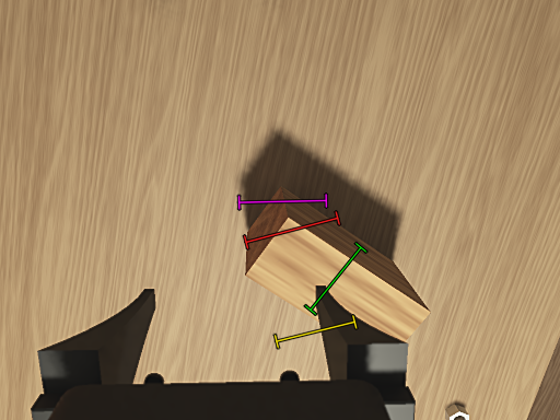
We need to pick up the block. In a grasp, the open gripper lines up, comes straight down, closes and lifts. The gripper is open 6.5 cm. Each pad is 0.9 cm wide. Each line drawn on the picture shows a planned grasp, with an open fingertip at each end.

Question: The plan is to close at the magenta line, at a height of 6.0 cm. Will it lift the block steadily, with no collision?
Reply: No
